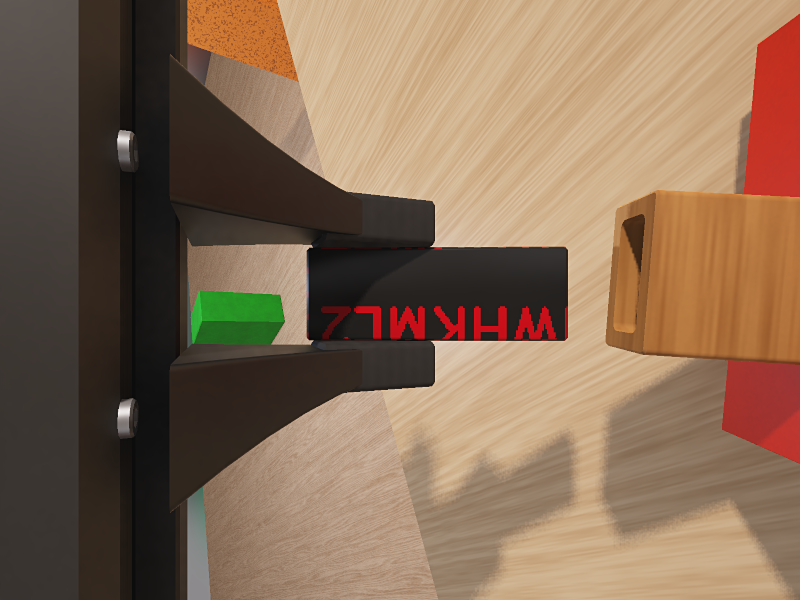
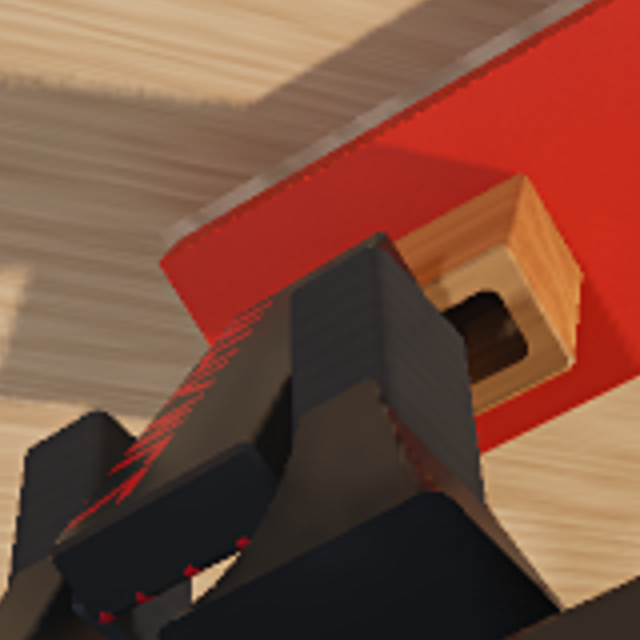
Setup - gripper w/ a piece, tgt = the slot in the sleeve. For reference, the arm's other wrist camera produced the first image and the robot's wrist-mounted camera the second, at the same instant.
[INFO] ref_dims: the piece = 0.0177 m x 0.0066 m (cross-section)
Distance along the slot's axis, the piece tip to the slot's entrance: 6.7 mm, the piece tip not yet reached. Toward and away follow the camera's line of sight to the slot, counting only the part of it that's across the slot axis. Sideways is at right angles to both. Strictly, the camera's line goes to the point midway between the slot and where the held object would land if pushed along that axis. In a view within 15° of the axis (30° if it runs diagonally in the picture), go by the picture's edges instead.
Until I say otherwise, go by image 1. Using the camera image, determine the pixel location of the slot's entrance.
[628, 274]
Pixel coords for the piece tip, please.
[562, 294]
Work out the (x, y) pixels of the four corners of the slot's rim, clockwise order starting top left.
[621, 221], [645, 212], [635, 334], [612, 330]
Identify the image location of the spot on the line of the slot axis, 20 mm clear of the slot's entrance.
[506, 267]
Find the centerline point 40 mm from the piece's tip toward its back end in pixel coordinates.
[356, 294]
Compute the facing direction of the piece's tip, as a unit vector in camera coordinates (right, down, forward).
[1.00, 0.00, -0.03]
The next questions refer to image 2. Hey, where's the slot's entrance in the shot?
[427, 364]
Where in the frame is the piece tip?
[325, 303]
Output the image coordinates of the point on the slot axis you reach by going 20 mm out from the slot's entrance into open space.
[402, 439]
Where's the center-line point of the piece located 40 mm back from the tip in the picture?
[206, 482]
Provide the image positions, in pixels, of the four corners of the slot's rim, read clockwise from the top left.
[323, 374], [493, 283], [534, 354], [364, 441]
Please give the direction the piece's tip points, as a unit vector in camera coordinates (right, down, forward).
[0.21, -0.40, 0.89]
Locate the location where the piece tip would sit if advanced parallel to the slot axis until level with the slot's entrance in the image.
[336, 283]
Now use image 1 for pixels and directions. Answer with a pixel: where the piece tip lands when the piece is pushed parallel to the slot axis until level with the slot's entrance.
[598, 296]
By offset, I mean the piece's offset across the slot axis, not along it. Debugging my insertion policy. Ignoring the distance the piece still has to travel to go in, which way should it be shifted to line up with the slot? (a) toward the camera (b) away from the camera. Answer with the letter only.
a
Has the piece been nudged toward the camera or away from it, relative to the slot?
Away from it
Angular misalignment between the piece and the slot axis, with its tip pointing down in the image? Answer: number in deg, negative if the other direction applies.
-4
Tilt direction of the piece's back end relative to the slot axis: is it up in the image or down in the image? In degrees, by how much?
down, 4°
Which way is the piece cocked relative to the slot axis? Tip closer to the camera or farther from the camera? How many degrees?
0°
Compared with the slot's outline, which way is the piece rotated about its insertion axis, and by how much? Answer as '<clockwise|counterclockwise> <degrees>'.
counterclockwise 2
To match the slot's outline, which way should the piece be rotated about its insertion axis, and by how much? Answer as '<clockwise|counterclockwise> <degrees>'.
clockwise 2
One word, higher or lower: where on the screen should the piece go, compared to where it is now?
higher
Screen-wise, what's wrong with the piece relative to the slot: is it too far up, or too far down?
It's too far down on the screen.
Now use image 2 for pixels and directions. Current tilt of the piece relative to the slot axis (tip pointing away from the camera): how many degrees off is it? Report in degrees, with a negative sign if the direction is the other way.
-3
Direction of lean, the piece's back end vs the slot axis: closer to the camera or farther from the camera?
farther
